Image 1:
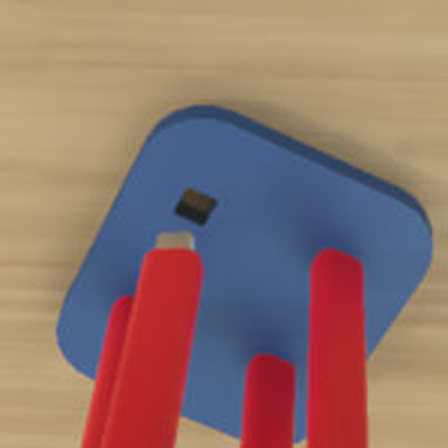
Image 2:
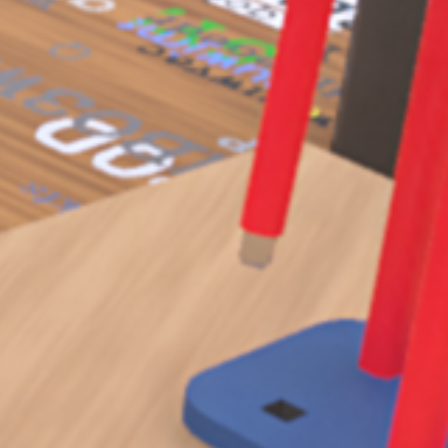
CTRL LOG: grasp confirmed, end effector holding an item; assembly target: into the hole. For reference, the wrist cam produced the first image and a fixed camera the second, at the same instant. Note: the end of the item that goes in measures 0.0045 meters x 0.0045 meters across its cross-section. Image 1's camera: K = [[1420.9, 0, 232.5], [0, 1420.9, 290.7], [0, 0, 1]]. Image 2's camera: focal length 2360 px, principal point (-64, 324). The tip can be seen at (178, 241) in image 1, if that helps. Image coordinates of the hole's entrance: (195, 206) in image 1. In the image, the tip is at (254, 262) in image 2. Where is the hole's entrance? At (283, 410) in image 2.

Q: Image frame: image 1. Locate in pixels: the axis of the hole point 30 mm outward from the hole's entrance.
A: (176, 325)
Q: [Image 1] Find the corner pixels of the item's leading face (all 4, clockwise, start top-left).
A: (165, 232), (188, 230), (191, 250), (168, 251)
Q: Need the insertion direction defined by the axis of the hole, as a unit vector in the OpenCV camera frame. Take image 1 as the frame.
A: [0.06, -0.56, 0.82]
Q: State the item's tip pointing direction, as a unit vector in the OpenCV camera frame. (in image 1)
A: [0.08, -0.60, 0.80]
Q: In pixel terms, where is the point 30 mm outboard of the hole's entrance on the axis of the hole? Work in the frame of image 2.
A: (318, 218)
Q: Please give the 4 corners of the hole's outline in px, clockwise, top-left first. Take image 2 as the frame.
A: (258, 408), (281, 398), (309, 413), (286, 423)
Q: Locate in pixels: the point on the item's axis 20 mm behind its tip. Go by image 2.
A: (282, 131)
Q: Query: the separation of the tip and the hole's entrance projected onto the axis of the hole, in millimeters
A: 21.6
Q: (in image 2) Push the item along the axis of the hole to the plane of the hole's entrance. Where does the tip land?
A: (231, 398)
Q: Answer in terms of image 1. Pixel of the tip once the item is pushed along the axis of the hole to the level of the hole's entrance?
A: (192, 161)
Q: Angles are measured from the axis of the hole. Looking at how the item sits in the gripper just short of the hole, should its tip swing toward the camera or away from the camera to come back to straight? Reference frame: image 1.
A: Its tip should swing 3° away from the camera.
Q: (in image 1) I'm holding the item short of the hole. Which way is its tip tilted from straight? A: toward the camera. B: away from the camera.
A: A
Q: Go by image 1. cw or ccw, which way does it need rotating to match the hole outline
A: cw
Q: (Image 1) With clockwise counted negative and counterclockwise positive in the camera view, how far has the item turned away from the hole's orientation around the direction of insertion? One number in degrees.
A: +32°
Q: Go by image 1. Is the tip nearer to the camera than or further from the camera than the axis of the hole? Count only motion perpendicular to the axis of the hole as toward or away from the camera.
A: nearer
